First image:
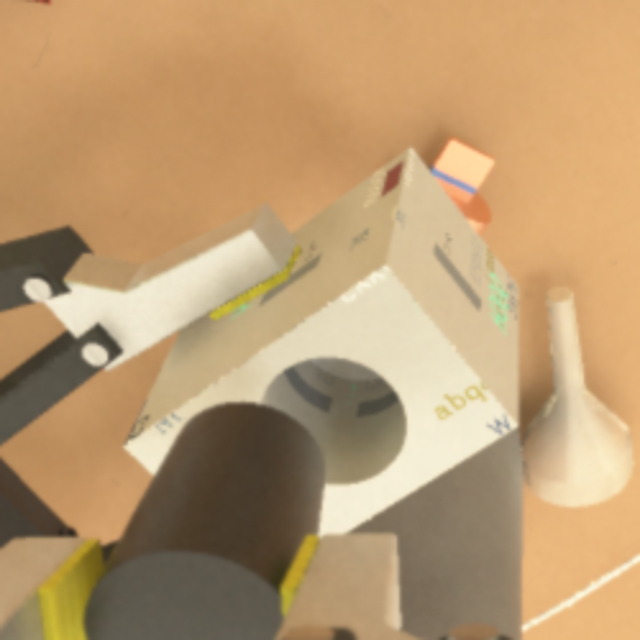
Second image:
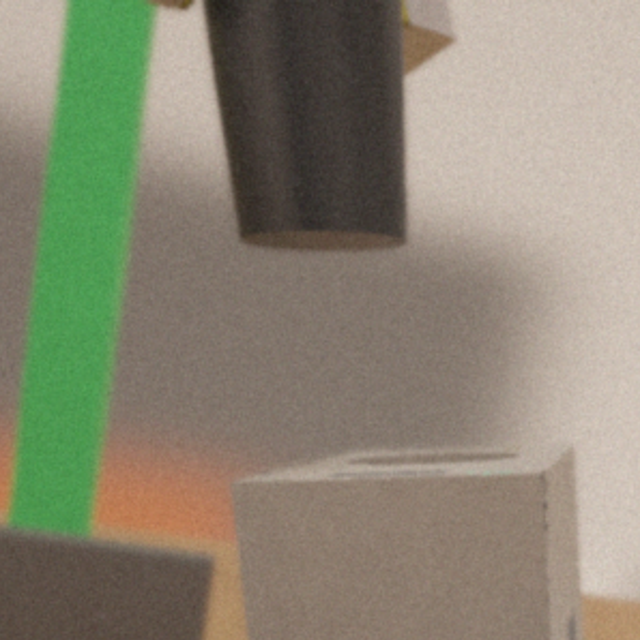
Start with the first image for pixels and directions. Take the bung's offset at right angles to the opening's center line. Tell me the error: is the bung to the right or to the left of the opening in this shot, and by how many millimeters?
To the left, 10.3 millimeters

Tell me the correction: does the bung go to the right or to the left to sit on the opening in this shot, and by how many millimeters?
To the right, 10.3 millimeters

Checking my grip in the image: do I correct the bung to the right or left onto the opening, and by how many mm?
Right, 10.3 mm

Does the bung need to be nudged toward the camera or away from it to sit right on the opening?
Away from it

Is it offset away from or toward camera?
Toward
